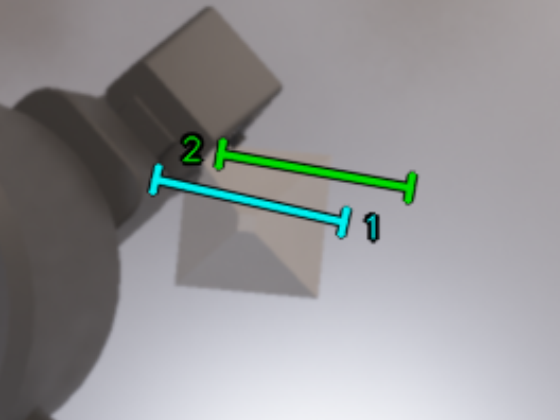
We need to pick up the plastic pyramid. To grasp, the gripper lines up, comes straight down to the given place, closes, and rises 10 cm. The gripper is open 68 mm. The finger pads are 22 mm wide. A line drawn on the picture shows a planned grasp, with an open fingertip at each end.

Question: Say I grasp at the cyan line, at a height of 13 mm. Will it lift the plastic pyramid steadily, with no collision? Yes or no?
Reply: No
